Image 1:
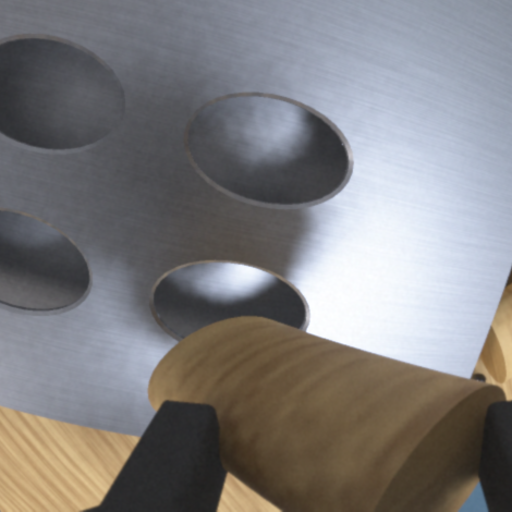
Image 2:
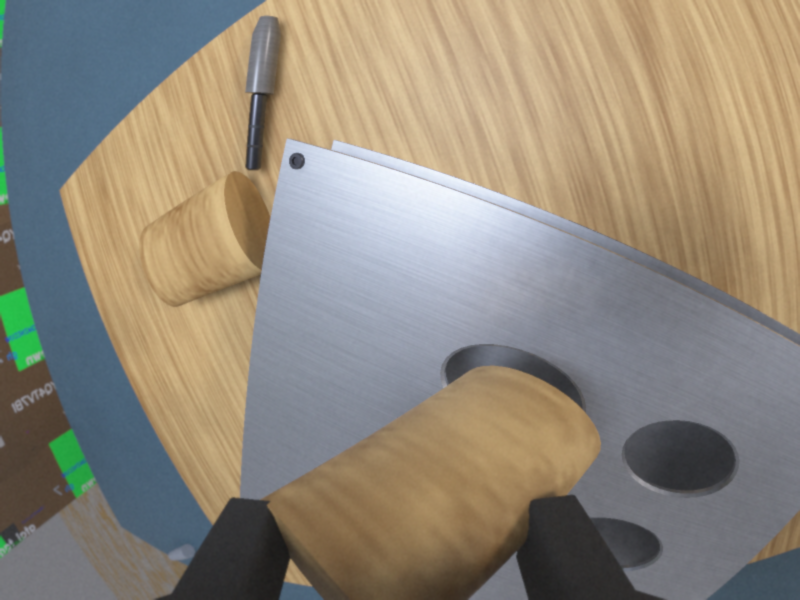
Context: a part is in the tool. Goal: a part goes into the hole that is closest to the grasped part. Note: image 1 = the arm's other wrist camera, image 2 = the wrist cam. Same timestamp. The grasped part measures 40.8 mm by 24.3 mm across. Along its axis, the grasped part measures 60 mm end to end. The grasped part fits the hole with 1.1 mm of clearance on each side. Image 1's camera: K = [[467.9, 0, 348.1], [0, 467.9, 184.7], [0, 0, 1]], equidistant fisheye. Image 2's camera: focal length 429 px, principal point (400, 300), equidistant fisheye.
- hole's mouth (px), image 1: (231, 311)
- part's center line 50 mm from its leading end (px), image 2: (362, 547)
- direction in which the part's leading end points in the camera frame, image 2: [0.74, -0.33, 0.59]
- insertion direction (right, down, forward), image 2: [0.33, -0.31, 0.89]

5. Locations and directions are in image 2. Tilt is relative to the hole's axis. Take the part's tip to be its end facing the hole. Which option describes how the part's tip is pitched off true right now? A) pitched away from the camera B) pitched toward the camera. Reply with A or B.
B

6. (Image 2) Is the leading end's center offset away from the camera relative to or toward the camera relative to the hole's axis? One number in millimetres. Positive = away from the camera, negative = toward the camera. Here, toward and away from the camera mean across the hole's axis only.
-6

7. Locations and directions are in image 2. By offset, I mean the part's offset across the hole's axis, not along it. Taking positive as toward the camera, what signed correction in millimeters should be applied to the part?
-6 mm
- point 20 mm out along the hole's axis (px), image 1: (240, 347)
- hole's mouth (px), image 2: (513, 394)
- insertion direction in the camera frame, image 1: [-0.33, -0.17, 0.93]
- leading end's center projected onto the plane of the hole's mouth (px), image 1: (218, 332)
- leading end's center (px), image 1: (224, 369)
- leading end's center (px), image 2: (526, 416)

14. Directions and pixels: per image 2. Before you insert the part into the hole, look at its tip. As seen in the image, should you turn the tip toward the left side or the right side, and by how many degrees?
The left side, 28 degrees

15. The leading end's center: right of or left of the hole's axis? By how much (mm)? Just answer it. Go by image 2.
right, 4 mm

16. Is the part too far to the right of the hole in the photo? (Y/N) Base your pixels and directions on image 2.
Y
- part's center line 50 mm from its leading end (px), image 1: (395, 451)
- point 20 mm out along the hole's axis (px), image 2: (505, 435)
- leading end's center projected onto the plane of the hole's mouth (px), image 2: (531, 378)

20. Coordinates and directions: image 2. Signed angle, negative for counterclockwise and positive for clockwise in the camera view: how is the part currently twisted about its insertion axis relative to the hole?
-18°

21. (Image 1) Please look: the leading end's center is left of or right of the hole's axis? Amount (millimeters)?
left, 5 mm

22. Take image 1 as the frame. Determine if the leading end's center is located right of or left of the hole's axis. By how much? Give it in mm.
left, 5 mm

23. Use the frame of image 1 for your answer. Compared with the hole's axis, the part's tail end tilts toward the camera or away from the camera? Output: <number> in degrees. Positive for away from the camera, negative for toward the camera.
-5

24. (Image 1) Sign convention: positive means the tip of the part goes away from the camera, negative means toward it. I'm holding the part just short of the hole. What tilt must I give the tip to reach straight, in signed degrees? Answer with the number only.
-5

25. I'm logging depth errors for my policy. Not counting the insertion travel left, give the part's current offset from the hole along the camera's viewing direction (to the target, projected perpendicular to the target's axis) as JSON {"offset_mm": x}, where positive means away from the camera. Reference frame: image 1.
{"offset_mm": 6}

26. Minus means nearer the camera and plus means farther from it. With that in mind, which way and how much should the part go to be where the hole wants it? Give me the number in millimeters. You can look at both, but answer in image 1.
-6 mm
